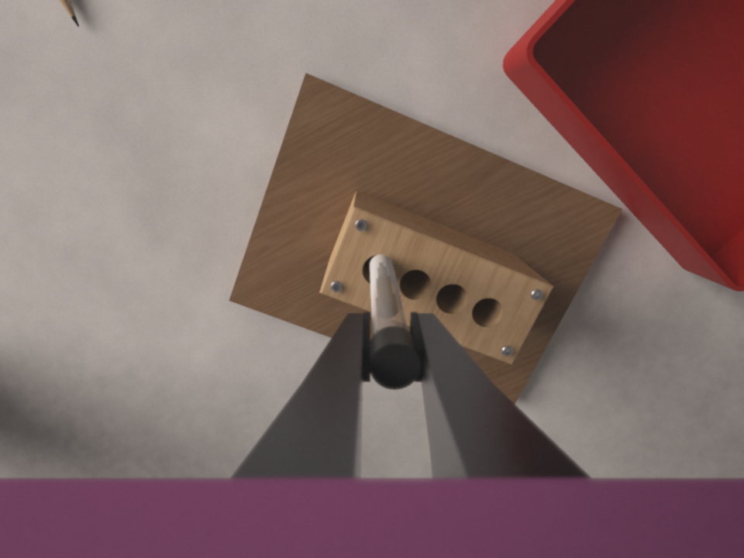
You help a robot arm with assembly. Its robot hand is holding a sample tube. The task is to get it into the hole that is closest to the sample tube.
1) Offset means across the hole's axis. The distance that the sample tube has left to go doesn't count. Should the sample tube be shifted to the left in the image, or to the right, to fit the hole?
It should be shifted to the left.

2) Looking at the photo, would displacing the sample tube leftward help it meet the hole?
Yes

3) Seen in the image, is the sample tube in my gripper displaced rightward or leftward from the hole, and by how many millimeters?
Rightward, 1.4 mm

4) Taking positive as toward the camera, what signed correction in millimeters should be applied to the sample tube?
-2.2 mm

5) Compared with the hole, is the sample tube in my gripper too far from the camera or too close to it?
It's too close to the camera.
